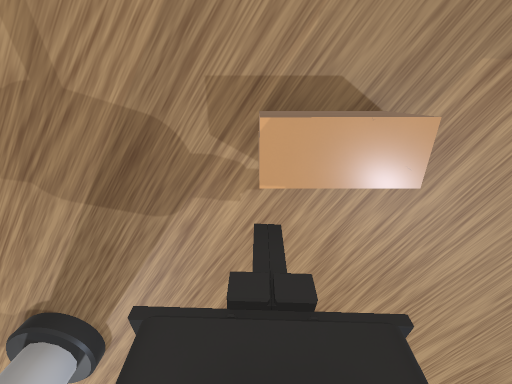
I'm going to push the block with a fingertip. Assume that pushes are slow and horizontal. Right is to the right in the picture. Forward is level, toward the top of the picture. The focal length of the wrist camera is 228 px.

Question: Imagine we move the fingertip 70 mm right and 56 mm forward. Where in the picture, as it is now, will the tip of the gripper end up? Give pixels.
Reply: (392, 150)

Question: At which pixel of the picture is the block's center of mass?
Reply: (329, 144)

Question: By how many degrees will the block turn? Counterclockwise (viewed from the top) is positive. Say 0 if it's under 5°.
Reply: 21
